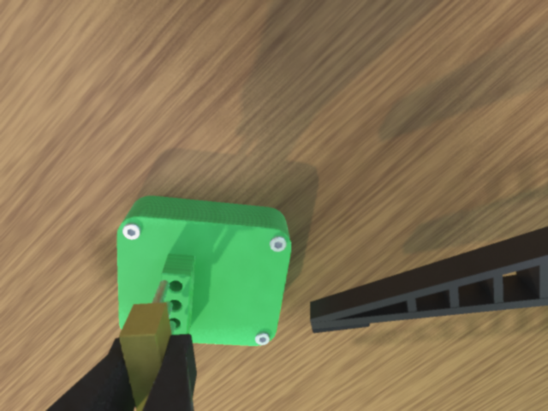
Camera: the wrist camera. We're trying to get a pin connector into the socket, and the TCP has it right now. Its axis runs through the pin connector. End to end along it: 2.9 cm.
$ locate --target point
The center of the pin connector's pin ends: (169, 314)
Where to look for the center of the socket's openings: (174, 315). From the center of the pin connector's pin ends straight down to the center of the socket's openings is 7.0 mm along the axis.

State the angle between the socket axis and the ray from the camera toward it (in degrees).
40
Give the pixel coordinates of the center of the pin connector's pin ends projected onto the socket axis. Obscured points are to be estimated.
(170, 328)
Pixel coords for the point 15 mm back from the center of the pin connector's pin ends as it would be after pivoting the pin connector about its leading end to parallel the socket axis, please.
(160, 348)
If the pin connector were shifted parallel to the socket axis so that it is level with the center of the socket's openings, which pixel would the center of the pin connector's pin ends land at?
(173, 301)
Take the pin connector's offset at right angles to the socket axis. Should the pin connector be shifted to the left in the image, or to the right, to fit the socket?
It should be shifted to the right.
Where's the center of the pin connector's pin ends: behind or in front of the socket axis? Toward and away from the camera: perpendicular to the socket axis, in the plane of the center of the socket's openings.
in front
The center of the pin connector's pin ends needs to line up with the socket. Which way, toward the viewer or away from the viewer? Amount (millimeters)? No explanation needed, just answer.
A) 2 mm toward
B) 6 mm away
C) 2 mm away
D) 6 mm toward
B
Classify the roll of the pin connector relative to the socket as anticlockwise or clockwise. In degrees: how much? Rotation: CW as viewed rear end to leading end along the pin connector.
10° anticlockwise
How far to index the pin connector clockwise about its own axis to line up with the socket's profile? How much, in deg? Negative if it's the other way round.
10
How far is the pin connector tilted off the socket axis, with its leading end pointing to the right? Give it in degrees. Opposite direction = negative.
2
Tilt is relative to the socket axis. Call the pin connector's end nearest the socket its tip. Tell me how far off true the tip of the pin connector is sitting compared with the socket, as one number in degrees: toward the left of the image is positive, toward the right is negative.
-2°
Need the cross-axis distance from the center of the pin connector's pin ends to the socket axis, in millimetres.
6
